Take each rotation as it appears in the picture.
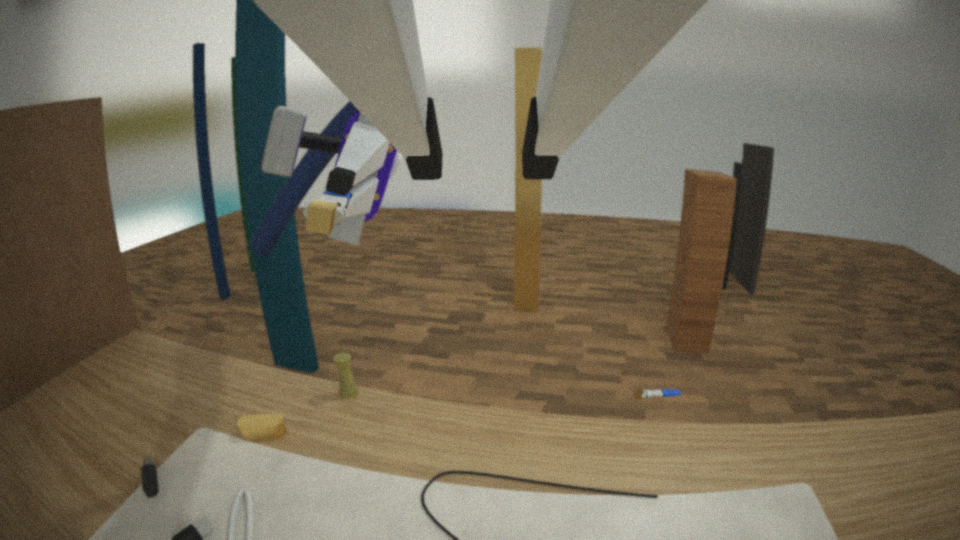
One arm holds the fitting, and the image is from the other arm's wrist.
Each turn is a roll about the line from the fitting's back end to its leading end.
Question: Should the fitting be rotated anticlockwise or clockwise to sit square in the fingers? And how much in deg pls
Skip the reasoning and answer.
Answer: Clockwise, 5°
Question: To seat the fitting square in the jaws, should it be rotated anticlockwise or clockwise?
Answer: Clockwise
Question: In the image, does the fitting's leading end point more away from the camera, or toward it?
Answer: Toward
